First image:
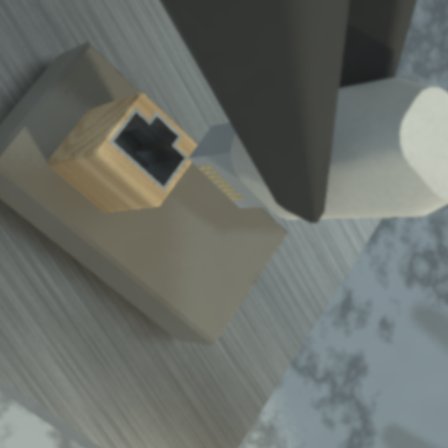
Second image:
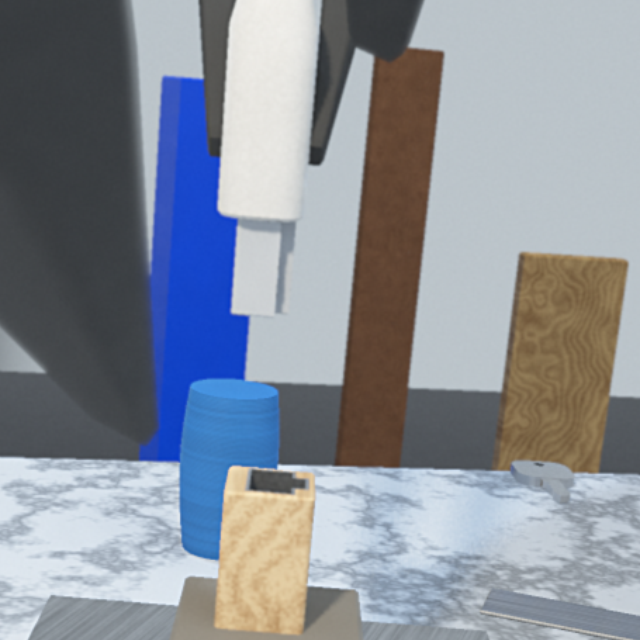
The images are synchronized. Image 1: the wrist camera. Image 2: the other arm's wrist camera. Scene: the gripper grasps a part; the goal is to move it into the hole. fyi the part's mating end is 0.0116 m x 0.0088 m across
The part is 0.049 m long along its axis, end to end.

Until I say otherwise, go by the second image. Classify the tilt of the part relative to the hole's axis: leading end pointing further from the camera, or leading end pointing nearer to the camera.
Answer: further
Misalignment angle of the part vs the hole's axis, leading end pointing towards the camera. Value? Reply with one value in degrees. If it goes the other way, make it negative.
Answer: -2
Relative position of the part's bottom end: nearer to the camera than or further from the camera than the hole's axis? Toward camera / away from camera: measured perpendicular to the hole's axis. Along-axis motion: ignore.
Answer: nearer
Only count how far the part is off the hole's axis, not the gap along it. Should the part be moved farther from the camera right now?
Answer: Yes
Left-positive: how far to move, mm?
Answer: -5.0 mm
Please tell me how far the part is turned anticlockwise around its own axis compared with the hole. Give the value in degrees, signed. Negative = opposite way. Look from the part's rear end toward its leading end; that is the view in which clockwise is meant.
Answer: 0
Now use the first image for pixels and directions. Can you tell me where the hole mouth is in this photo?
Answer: (149, 149)
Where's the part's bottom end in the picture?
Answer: (225, 167)
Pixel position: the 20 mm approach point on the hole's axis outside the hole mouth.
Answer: (203, 138)
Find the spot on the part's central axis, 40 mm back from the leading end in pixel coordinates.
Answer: (393, 149)
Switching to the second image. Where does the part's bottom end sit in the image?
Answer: (254, 308)
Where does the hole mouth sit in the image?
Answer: (271, 481)
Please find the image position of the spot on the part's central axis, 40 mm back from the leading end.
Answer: (273, 47)
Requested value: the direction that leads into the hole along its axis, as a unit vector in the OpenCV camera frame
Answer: [-0.09, 0.97, 0.24]
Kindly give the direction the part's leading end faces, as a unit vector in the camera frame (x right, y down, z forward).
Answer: [-0.08, 0.96, 0.27]
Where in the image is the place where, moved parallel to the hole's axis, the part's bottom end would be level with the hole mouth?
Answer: (240, 483)
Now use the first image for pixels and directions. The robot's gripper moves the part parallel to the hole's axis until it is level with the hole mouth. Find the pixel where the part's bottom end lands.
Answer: (145, 180)
